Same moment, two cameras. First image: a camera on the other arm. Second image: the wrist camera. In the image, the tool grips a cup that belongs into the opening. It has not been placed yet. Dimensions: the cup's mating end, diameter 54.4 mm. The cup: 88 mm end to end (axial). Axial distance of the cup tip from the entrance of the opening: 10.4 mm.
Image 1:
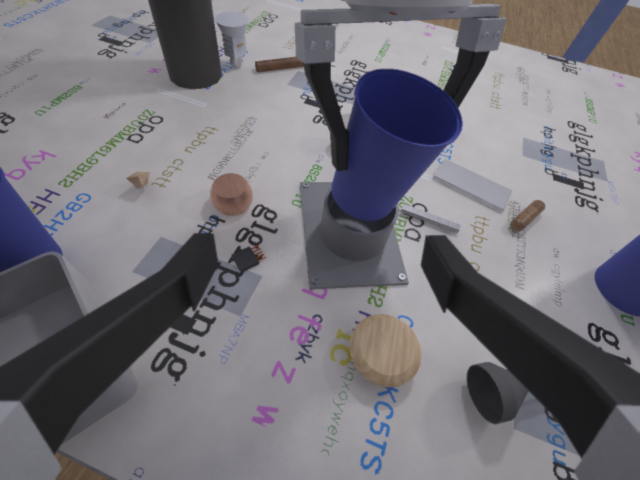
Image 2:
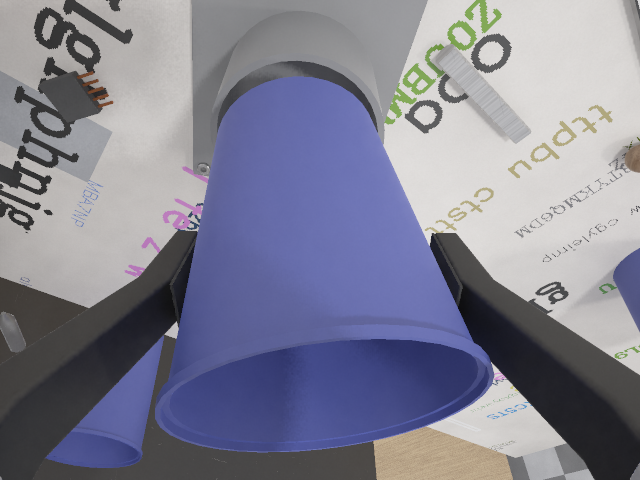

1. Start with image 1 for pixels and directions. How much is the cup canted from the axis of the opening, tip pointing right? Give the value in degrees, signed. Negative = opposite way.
-8

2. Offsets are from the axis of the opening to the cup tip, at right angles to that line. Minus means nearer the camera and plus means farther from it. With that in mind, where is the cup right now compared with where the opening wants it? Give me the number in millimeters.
+2.8 mm

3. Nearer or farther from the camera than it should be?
farther

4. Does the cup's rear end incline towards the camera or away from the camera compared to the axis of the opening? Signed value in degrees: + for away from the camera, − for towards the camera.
-1
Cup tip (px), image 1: (362, 193)
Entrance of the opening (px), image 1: (361, 204)
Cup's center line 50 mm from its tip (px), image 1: (386, 149)
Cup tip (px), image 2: (296, 149)
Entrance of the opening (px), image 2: (297, 140)
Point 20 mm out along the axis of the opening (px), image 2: (295, 173)
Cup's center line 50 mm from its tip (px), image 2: (310, 266)
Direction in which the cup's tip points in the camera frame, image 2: [-0.11, -0.78, 0.62]
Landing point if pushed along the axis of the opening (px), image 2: (298, 133)
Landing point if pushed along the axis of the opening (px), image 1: (360, 201)

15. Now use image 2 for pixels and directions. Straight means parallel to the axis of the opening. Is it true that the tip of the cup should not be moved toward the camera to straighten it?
Yes

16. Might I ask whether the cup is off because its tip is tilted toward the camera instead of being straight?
Yes

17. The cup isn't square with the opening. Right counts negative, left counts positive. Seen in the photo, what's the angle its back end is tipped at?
-7°

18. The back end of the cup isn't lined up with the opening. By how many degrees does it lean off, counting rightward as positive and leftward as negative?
+7°
